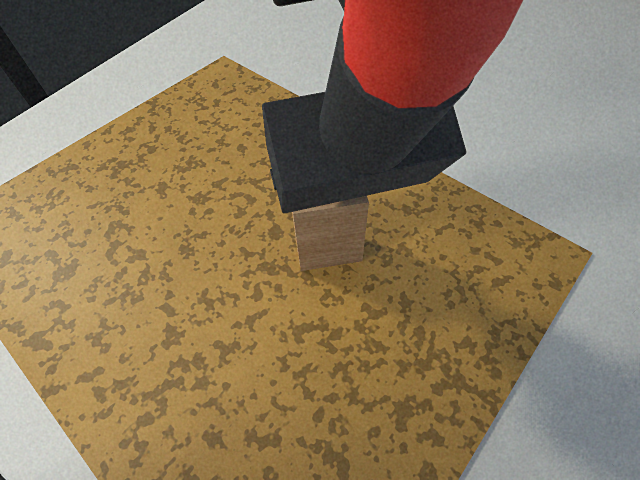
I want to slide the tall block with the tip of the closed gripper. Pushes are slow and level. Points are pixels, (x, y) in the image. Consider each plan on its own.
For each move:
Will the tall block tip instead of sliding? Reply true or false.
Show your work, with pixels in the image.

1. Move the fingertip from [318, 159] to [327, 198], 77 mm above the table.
Center of mass: [328, 226]
The push is 77 mm up, and the edge of the base is 15 mm past the center of mass.
Tipping takes table friction over about 0.2, and most tables have more.
Answer: true

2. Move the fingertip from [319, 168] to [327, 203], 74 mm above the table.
Center of mass: [328, 226]
The push is 74 mm up, and the edge of the base is 15 mm past the center of mass.
Tipping takes table friction over about 0.2, and most tables have more.
Answer: true

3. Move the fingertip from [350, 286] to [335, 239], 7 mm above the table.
Center of mass: [328, 226]
The push is 7 mm up, and the edge of the base is 17 mm past the center of mass.
Tipping takes table friction over about 2.4, and most tables have less.
Answer: false
